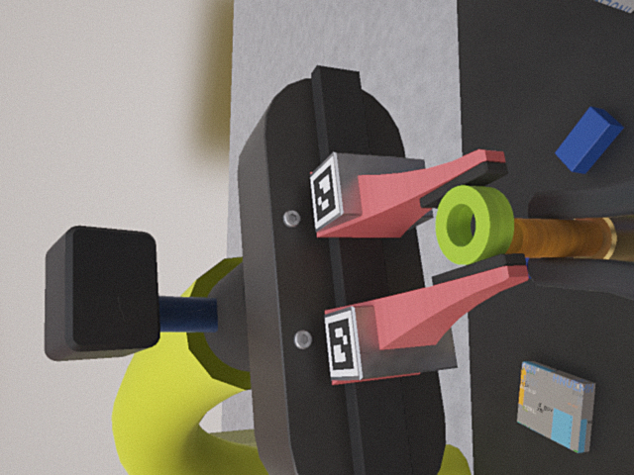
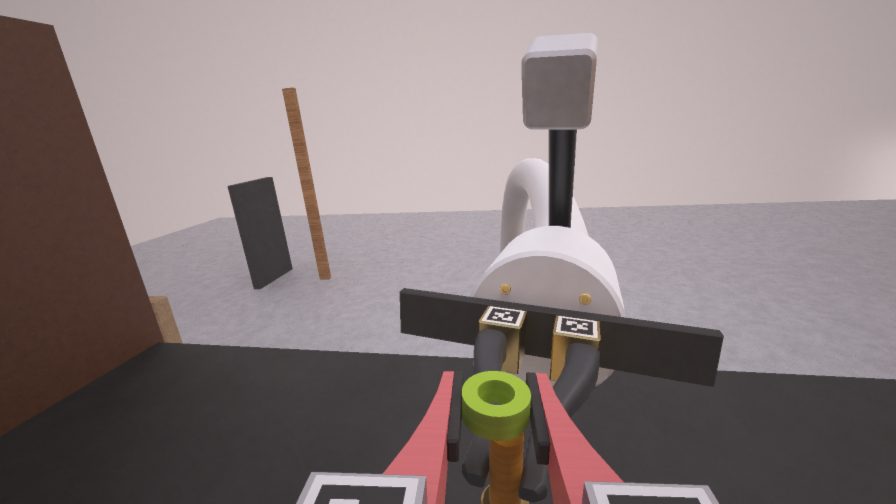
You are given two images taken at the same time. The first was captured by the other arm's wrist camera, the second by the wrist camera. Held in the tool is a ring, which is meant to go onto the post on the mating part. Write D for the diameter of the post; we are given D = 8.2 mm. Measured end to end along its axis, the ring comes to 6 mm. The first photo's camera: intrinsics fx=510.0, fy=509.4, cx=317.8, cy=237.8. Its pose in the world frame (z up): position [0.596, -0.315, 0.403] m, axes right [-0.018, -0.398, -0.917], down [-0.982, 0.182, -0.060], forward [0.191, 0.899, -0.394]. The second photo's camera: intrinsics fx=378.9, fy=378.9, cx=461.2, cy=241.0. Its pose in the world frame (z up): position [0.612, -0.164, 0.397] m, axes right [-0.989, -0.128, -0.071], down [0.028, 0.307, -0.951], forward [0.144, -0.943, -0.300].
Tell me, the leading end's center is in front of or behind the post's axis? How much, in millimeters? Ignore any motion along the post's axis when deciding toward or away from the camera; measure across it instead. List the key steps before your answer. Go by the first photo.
The first photo: leading end at [485, 225], post at [510, 238]
The second photo: leading end at [495, 415], post at [506, 430]
Let g be the gap along the axis, d the offset away from the first photo's camera, and s the offset downward in the first photo
s ≈ -2.5 mm
In the first photo it looks 4.8 mm out along the axis: 0.71 g + 0.7 d + 0.01 s = 4.8
In the second photo it looks 2.9 mm out along the axis: 0.72 g - 0.68 d - 0.14 s = 2.9
Solving: g = 5.1 mm, d = 1.7 mm
Final answer: 1.7 mm behind
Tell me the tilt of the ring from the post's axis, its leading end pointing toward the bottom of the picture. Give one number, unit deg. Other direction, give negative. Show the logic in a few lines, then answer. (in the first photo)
Leading end at [485, 225]
10 mm back along its center line: [446, 225]
If it were straight, that would be at [445, 224]
The difference has a component of 0.5 px toward the bottom of the picture
At about 5.13 px/mm, that's 0.5 / 5.13 = 0.1 mm
Its back end leans asin(0.1 / 10) = 1° that way, so its leading end points toward the top of the picture
Final answer: -1
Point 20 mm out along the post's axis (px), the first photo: [429, 237]
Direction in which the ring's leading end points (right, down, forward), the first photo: [0.90, -0.01, 0.43]
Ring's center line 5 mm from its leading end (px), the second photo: [495, 397]
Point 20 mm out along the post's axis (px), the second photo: [508, 358]
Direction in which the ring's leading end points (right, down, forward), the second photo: [0.00, 0.96, 0.28]
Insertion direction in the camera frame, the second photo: [0.02, 0.95, 0.31]
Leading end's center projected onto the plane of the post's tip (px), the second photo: [495, 432]
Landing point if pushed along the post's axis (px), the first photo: [504, 225]
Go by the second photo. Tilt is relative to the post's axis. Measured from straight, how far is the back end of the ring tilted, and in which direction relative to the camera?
2°, away from the camera
